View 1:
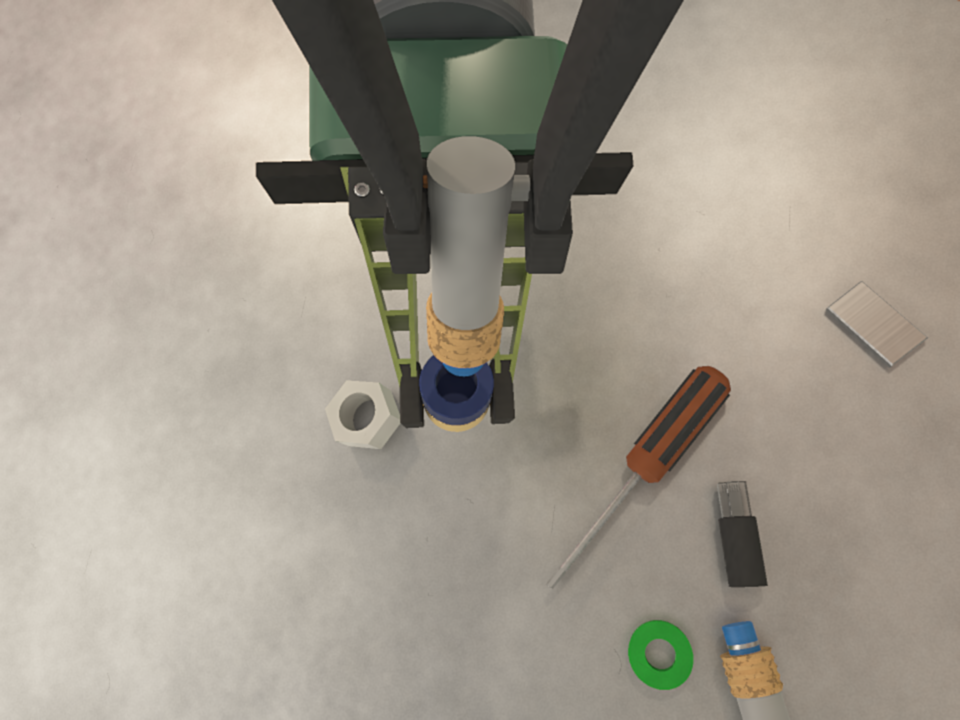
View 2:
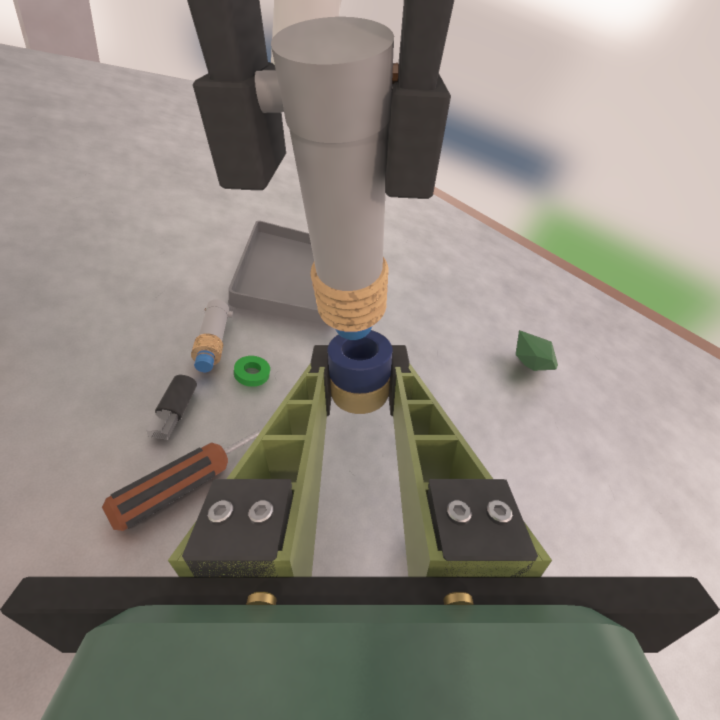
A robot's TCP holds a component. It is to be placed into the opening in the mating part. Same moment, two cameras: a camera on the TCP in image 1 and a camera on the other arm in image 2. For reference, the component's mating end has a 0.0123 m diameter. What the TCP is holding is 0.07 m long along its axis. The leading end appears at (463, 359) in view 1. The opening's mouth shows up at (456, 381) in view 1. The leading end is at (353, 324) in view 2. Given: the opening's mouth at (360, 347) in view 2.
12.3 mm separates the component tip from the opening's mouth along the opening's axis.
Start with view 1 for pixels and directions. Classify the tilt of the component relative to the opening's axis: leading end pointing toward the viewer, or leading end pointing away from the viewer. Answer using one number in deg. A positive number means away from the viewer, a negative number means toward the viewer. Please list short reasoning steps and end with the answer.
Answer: If it were straight, the component would be seen about 17° from end-on
It's seen about 35° from end-on
Its back end leans 35 - 17 = 18° away from the viewer, so its leading end points toward the viewer
So: -18

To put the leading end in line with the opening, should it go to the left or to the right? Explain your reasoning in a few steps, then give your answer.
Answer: Leading end at (463, 359), opening at (456, 381)
Gap along the axis ≈ 12.3 mm
Pushed straight in, it lands at (462, 370)
Its miss has a component of 6.0 px to the right
Scale that way ≈ 3.23 px/mm
Offset = 6.0 / 3.23 = 1.9 mm
So: left

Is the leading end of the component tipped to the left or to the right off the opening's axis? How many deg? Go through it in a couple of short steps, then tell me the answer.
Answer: Leading end at (463, 359)
50 mm back along its center line: (468, 235)
If it were straight, that would be at (465, 293)
The difference has a component of 1.7 px to the right
At about 4.5 px/mm, that's 1.7 / 4.5 = 0.4 mm
Its back end leans asin(0.4 / 50) = 0° that way
So: 0°

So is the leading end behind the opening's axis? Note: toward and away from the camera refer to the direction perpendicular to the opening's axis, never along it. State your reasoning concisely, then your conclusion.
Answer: View 1: leading end at (463, 359), opening at (456, 381)
View 2: leading end at (353, 324), opening at (360, 347)
Let g be the gap along the axis, d the offset away from view 1's camera, and s the offset to the right in view 1
s ≈ 1.9 mm
In view 1 it looks 6.6 mm out along the axis: 0.25 g + 0.97 d - 0.02 s = 6.6
In view 2 it looks 7.2 mm out along the axis: 0.77 g - 0.64 d + 0.04 s = 7.2
Solving: g = 12.3 mm, d = 3.7 mm
So: yes
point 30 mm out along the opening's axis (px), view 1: (456, 353)
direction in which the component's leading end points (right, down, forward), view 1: [-0.04, 0.57, 0.82]
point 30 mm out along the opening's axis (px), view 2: (360, 268)
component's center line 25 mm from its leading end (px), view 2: (349, 267)
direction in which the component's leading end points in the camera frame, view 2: [0.03, 0.51, 0.86]
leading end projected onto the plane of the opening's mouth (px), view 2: (353, 353)

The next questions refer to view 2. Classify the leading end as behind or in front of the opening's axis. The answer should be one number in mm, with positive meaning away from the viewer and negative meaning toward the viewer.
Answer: -3.5

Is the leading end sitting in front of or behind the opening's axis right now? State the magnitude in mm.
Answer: 3.5 mm in front
